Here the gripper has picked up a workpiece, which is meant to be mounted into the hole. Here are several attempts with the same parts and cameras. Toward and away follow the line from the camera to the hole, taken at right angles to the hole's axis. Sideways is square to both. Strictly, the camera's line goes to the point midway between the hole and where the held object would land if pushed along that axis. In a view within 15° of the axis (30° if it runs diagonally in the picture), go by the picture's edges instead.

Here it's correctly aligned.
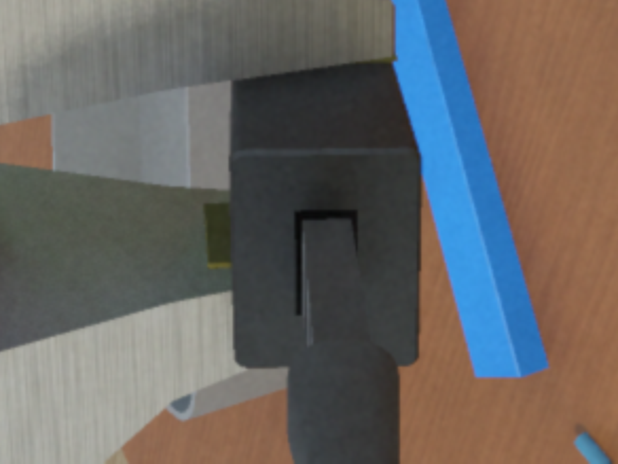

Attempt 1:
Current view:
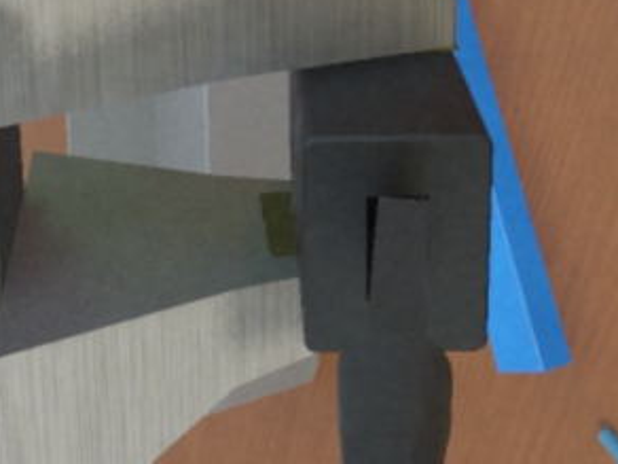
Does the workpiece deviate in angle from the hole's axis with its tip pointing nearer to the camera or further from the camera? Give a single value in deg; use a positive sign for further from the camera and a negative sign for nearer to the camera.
-2

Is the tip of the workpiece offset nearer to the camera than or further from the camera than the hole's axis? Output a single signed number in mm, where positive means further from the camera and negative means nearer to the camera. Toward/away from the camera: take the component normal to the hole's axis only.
-2.0

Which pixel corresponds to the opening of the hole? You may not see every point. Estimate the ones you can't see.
(397, 248)

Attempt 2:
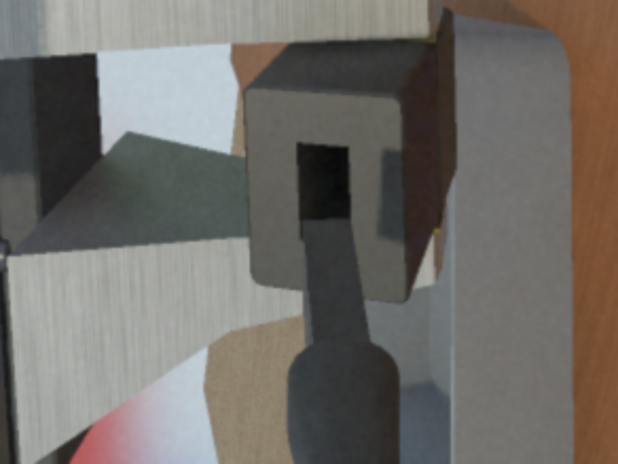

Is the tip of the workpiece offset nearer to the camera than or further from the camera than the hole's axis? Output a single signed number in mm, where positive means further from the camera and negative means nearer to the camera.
-2.0

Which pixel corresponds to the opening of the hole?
(324, 194)

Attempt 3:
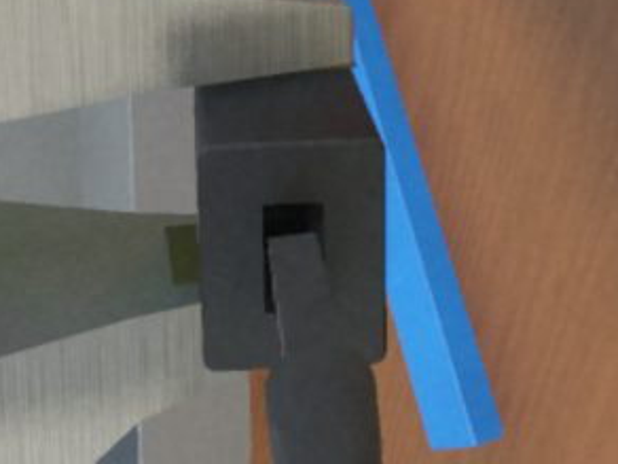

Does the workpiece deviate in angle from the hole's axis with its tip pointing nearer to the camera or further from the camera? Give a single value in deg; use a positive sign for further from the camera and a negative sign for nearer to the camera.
-2

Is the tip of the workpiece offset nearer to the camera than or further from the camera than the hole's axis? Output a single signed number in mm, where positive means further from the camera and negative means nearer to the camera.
1.5

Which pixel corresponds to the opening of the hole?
(293, 258)

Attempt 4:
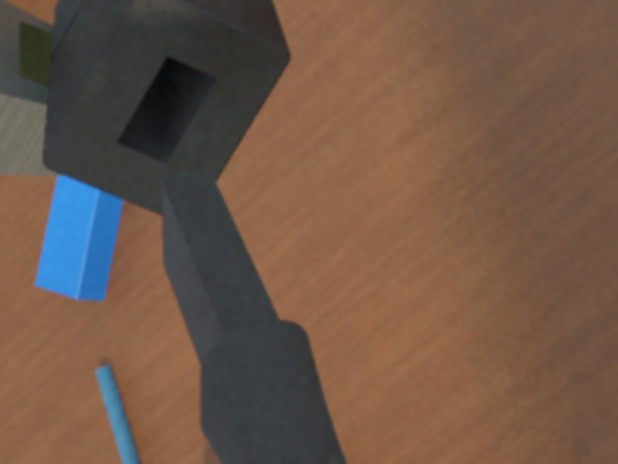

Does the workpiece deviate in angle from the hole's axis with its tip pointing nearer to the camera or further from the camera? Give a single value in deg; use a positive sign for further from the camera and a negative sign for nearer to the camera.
-8

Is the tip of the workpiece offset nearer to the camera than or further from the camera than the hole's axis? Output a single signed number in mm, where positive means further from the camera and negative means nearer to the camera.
1.4

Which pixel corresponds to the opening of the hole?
(166, 110)

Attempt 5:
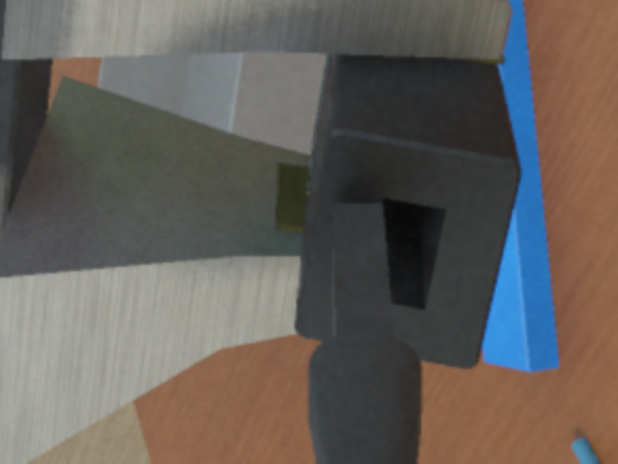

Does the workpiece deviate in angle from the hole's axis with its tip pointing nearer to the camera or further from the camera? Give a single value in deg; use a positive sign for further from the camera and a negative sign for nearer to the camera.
0

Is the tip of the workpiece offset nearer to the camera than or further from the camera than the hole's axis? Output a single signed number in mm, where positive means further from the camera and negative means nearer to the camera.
-0.8

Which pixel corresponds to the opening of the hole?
(404, 254)

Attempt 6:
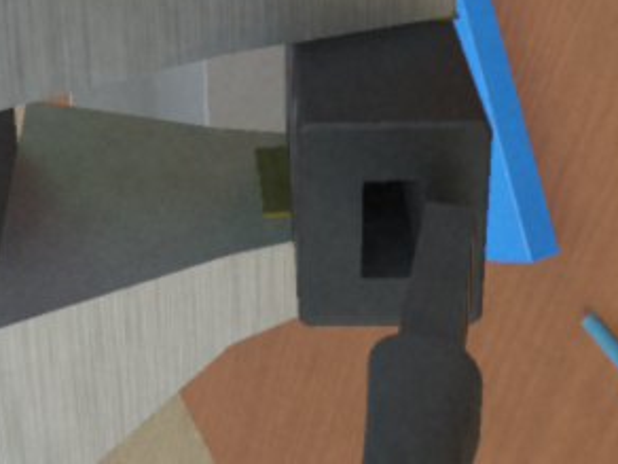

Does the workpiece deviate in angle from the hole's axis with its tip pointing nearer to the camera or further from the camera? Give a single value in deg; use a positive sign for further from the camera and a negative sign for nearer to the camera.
6

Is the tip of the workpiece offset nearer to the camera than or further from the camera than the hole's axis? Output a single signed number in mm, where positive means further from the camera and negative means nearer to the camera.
1.2

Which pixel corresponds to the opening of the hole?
(392, 230)
